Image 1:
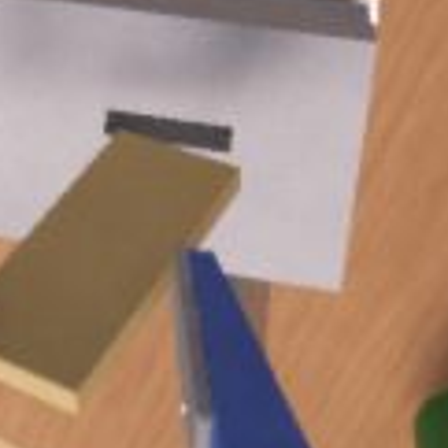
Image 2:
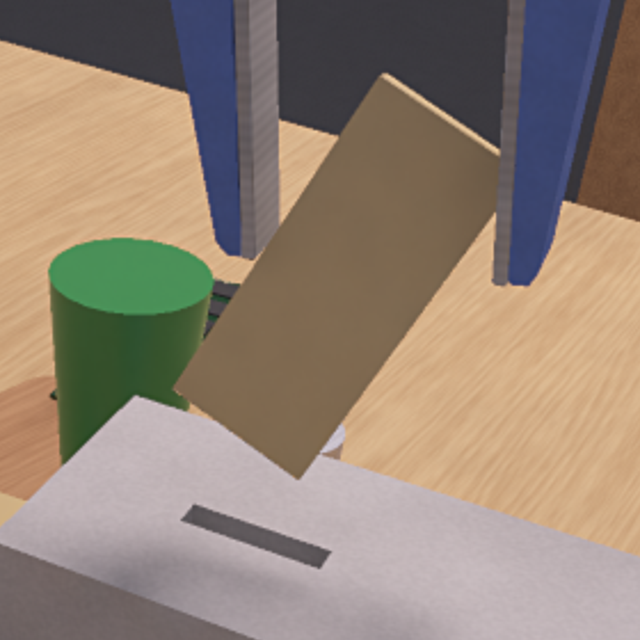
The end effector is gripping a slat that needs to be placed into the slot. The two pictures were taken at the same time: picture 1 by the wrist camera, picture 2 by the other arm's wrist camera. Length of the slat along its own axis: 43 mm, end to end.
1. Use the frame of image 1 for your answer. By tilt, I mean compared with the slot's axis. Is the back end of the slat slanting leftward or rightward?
It slants leftward.
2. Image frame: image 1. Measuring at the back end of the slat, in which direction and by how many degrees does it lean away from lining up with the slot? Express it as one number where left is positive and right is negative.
+20°
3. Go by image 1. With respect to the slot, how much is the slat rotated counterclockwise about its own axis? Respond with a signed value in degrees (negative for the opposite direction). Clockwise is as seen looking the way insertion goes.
4
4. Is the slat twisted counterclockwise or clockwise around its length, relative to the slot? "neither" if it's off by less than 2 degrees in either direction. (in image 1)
Counterclockwise
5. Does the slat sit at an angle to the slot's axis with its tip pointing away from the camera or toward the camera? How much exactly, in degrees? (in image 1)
Toward, 20 degrees
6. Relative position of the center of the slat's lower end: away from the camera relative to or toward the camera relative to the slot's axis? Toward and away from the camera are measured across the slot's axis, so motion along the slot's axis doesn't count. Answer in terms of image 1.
Toward
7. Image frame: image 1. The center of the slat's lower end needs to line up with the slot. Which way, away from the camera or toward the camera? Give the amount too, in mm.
Away, 4 mm
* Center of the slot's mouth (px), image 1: [167, 131]
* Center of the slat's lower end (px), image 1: [179, 157]
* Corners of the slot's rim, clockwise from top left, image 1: [105, 108], [233, 127], [230, 153], [103, 134]
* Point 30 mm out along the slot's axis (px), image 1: [149, 222]
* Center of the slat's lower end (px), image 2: [238, 431]
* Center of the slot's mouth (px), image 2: [255, 535]
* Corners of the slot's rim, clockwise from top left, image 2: [194, 503], [332, 551], [320, 569], [179, 520]
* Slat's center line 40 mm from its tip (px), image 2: [439, 143]
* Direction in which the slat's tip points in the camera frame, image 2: [-0.51, 0.77, 0.40]
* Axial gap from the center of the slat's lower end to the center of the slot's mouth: 17 mm
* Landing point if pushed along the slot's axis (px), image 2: [225, 544]
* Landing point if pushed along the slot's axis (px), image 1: [187, 111]
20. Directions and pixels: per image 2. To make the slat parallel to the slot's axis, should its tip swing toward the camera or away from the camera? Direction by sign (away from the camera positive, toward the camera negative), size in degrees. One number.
10
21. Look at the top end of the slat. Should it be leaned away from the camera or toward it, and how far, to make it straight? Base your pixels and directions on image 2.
Toward the camera, 10 degrees
